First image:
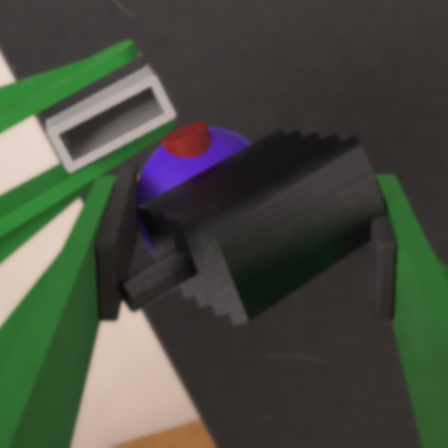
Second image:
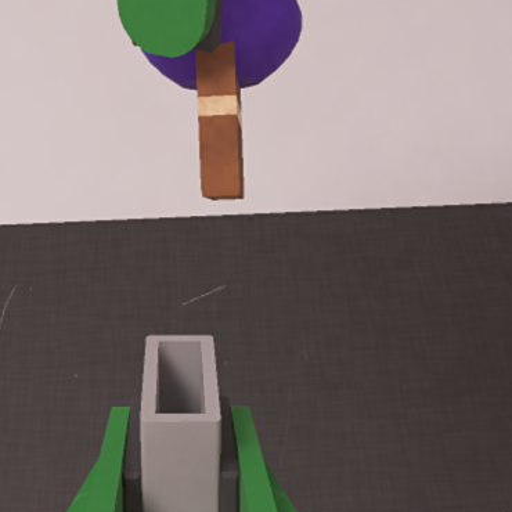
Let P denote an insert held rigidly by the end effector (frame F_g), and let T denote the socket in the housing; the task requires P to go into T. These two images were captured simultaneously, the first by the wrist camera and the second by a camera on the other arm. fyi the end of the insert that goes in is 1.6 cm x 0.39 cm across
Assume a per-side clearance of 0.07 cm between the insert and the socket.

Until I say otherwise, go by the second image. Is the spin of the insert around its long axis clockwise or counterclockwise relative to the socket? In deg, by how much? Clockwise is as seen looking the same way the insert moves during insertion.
6° clockwise

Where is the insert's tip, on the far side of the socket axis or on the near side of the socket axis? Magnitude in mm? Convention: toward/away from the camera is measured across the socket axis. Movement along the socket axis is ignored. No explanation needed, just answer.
1.5 mm to the far side

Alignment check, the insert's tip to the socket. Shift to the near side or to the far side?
near side

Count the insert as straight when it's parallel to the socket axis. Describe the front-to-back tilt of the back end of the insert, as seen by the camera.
Leaning away from the camera

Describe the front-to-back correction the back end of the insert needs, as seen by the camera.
Leaning toward the camera

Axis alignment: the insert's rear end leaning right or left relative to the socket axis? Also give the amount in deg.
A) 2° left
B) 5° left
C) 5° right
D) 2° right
A

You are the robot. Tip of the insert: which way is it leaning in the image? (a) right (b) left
a

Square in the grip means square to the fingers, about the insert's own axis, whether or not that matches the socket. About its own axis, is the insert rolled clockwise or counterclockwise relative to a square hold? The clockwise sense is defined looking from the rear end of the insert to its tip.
counterclockwise
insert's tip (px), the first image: [148, 182]
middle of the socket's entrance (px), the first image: [112, 123]
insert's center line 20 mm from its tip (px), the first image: [208, 200]
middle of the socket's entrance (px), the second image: [179, 374]
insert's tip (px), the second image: [224, 198]
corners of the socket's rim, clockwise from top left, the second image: [158, 341], [200, 340], [205, 413], [155, 414]
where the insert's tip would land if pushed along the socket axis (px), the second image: [223, 368]
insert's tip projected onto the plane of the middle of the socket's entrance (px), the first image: [133, 145]

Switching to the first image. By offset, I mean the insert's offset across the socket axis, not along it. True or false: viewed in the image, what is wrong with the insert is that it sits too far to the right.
True

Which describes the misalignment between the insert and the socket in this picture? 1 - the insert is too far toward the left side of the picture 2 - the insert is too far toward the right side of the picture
2

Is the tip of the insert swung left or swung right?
It's swung left.
